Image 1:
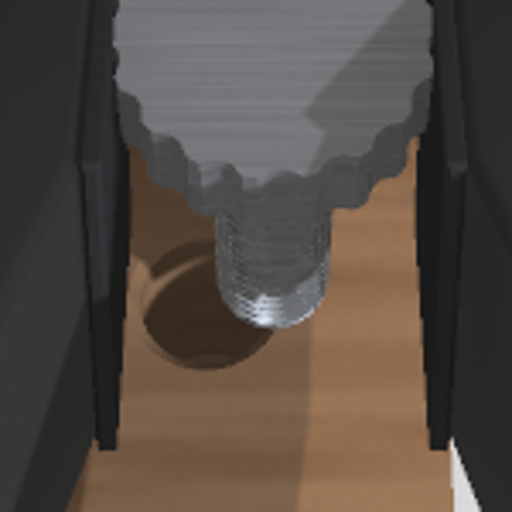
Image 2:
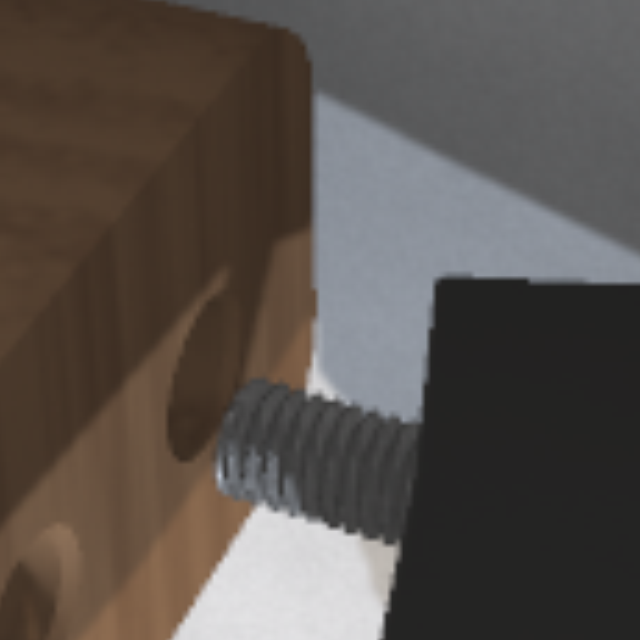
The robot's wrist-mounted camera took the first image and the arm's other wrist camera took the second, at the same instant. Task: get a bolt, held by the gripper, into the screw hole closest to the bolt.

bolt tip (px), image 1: (273, 277)
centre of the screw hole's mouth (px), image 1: (205, 296)
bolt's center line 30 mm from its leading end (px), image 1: (272, 80)
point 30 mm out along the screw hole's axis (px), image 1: (195, 85)
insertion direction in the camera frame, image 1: [0.00, 0.61, 0.79]
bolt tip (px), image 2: (240, 435)
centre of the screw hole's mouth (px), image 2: (206, 375)
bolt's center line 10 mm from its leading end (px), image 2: (386, 478)
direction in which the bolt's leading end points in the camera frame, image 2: [-0.94, -0.24, 0.24]
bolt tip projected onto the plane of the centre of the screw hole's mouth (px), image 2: (212, 428)
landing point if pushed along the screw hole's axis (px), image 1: (273, 289)

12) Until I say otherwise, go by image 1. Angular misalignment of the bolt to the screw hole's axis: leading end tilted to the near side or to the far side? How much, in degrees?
far side, 2°

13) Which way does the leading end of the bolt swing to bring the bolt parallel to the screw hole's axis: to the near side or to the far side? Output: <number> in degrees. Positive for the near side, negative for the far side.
+2

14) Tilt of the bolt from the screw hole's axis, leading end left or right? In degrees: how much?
0°

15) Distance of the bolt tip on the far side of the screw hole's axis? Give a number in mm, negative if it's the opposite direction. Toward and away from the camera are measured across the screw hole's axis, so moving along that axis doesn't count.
0

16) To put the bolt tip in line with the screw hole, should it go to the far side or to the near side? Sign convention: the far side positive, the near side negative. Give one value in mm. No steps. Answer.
0

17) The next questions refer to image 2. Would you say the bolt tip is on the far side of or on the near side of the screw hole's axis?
far side

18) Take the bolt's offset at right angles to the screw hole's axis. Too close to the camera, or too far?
Too far.

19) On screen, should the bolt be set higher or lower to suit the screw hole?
higher

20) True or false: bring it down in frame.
False
